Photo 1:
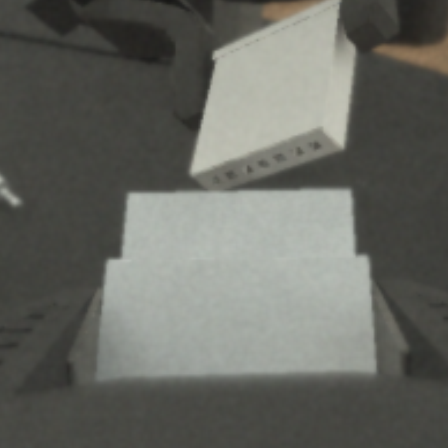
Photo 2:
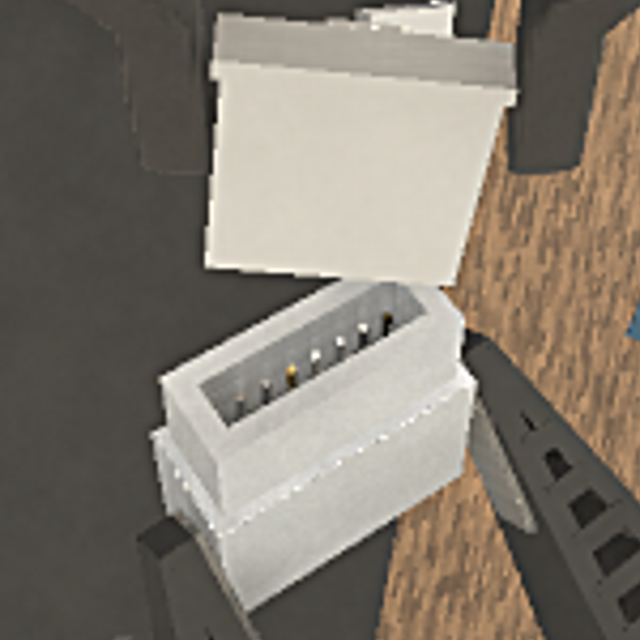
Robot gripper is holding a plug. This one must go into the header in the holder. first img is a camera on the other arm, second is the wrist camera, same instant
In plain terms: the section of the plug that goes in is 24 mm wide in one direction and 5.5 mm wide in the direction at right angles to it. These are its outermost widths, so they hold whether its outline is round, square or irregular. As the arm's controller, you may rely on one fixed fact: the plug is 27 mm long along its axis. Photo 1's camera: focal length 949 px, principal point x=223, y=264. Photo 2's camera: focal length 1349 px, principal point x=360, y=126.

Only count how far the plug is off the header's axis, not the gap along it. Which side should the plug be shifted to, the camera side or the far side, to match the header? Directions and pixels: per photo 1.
The camera side, 1.9 mm.
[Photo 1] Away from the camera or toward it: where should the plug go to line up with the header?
Toward it
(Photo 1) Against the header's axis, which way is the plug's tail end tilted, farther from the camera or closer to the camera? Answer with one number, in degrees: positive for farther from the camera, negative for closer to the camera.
-1
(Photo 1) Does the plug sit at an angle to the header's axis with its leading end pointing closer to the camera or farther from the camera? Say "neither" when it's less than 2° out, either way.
neither
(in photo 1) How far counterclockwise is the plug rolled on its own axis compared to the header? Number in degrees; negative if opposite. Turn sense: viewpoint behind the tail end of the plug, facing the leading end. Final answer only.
-34
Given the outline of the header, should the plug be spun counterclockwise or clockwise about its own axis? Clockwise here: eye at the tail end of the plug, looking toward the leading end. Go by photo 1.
Counterclockwise
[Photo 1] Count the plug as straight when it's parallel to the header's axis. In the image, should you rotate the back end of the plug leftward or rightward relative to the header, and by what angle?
Leftward, 8°
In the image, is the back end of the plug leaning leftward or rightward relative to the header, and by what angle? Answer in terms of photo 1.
Rightward, 8°
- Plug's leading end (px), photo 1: x=263, y=163
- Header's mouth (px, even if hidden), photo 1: x=240, y=216
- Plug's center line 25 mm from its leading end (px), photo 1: x=285, y=43
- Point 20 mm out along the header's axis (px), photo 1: x=242, y=108
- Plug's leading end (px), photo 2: x=329, y=257
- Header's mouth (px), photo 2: x=315, y=347
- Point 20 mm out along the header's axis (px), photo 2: x=313, y=228
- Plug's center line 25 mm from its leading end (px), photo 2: x=364, y=67
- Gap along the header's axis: 10.9 mm
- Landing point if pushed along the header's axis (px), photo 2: x=329, y=319
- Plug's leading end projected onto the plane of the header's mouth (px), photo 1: x=263, y=224
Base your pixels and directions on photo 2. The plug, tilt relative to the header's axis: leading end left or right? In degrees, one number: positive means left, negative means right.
7
